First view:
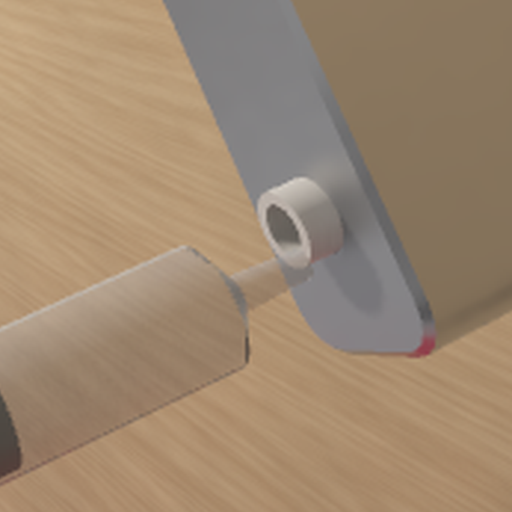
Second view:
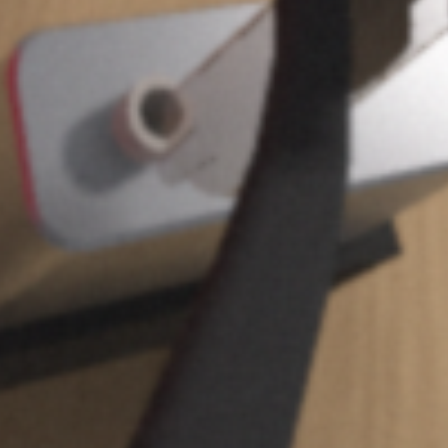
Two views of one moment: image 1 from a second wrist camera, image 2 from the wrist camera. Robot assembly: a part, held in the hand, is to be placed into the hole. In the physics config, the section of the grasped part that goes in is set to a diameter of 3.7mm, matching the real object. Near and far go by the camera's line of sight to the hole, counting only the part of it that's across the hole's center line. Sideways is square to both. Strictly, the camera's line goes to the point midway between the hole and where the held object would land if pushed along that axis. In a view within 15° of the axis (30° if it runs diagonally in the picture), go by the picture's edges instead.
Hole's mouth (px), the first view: [283, 230]
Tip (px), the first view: [303, 263]
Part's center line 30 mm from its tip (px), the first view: [39, 387]
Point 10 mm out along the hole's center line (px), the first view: [204, 267]
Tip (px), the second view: [169, 172]
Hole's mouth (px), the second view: [161, 112]
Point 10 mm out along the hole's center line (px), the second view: [202, 80]
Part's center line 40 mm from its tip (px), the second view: [357, 14]
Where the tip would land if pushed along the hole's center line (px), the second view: [155, 181]
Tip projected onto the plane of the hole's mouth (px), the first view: [330, 250]

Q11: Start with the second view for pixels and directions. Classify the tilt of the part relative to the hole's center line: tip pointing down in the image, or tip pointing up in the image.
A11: Down

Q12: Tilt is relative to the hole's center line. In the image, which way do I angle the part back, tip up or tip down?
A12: Tip up

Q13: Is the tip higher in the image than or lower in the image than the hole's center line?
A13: Lower

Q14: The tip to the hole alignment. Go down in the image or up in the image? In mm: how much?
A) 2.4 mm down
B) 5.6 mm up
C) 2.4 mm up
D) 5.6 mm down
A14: B

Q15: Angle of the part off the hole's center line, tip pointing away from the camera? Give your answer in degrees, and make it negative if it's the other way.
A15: -1.1

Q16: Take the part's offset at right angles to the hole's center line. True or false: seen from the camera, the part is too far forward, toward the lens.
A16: True

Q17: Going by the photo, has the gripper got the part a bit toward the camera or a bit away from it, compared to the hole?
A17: A bit toward the camera, 4.8 mm.

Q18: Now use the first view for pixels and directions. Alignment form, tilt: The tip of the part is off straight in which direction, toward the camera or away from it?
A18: The tip is off straight by 2.7° toward the camera.
